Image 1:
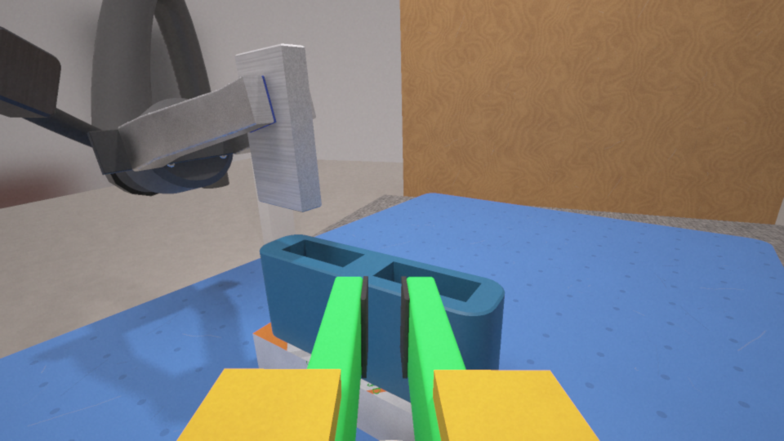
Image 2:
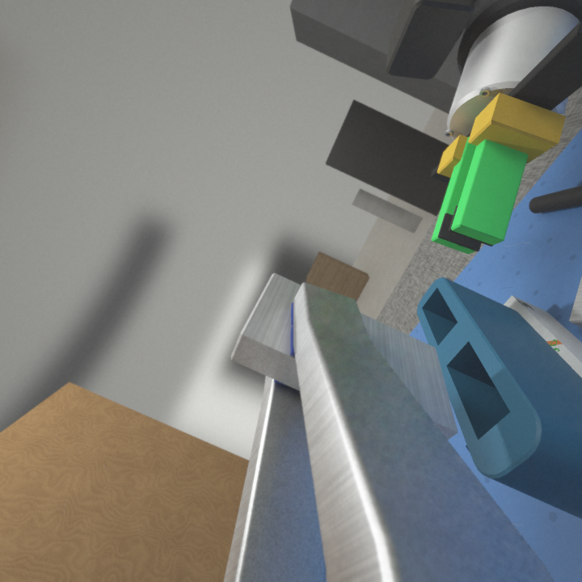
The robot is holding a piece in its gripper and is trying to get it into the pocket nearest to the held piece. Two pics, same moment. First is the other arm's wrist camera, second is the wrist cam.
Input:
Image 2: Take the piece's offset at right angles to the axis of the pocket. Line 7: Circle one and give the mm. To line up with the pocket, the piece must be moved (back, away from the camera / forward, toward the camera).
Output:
Back, away from the camera, 17 mm
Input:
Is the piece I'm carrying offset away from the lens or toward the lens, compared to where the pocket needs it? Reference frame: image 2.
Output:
It's offset toward the lens.
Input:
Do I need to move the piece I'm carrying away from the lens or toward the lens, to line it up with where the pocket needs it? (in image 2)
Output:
I need to move it away from the lens.
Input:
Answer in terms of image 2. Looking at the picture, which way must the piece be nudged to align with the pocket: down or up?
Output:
Up
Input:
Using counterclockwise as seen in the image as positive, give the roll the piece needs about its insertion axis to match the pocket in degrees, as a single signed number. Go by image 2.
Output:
6
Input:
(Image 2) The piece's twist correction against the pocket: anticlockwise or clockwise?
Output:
The twist correction is anticlockwise.
